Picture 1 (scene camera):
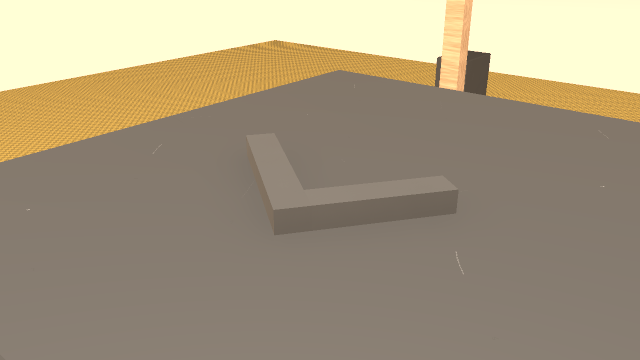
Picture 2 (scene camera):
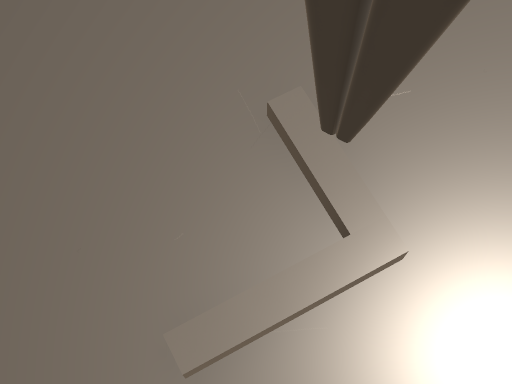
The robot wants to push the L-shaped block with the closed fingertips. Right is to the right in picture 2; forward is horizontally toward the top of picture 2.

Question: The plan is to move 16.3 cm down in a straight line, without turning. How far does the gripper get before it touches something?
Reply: All the way
